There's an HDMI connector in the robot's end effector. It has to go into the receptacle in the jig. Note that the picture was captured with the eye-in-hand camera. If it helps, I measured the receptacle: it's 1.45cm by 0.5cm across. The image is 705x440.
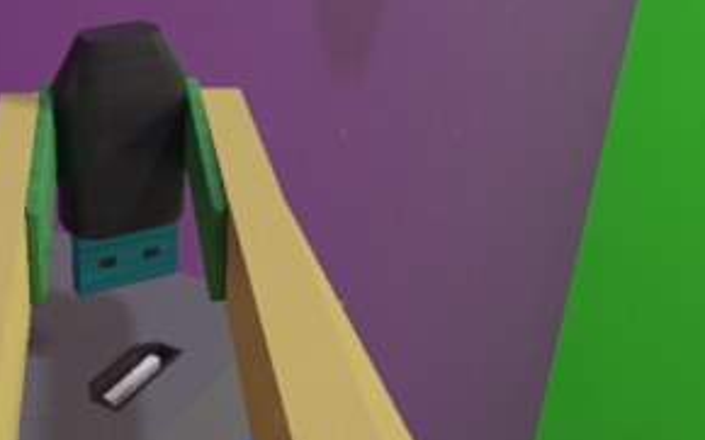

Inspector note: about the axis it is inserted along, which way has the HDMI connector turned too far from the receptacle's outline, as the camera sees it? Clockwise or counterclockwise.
clockwise

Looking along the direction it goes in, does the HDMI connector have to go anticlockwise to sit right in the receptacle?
Yes

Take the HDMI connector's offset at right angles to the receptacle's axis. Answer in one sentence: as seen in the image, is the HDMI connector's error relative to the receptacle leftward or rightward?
Its error is leftward.

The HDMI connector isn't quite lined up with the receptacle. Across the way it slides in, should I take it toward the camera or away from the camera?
toward
